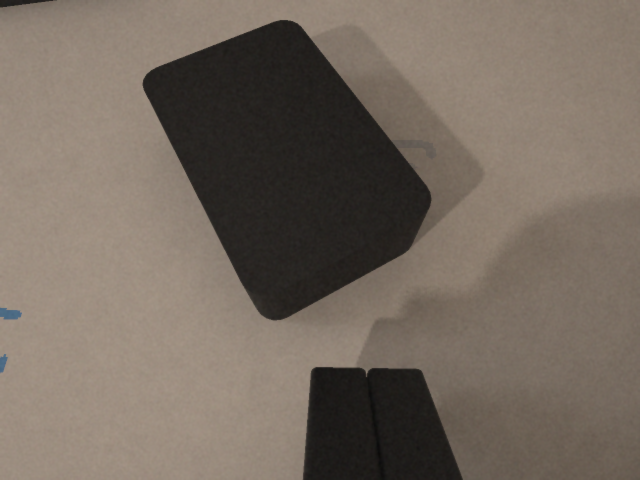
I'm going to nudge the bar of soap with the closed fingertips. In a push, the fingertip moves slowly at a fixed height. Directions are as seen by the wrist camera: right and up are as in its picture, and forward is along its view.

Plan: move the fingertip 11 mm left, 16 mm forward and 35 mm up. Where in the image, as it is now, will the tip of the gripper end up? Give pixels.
(323, 245)

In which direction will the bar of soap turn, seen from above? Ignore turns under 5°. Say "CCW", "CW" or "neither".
neither
